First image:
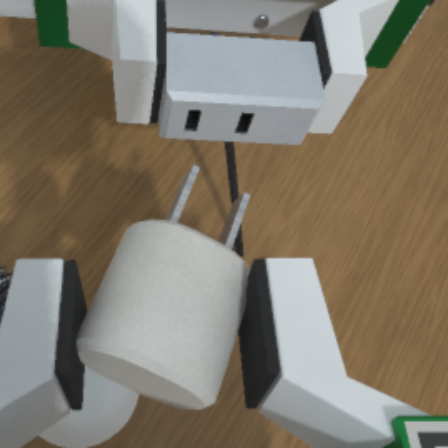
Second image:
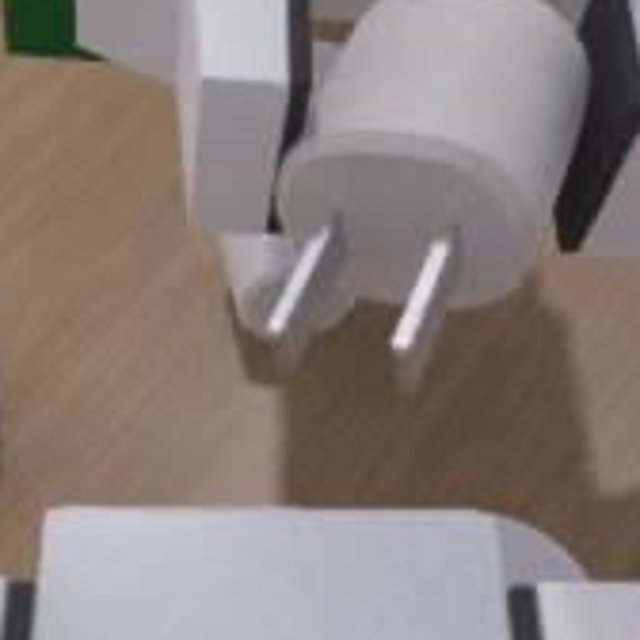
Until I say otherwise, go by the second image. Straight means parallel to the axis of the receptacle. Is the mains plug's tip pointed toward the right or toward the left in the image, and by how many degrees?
Toward the left, 21°
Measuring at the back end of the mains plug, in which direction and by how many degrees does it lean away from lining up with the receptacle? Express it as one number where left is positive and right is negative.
-21°
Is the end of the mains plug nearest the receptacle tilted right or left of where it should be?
left
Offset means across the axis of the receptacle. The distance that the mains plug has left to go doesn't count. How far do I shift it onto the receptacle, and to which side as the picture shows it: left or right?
2.2 mm to the left
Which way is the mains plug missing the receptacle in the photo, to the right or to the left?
It's missing it to the right.
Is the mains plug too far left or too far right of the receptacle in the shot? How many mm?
Right, 2.2 mm
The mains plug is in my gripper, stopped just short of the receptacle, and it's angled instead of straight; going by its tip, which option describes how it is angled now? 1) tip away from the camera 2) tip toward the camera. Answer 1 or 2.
2
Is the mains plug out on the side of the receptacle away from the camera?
No
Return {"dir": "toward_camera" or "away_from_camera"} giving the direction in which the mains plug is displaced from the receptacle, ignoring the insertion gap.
{"dir": "toward_camera"}
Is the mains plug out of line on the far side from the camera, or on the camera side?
On the camera side, 2.2 mm.
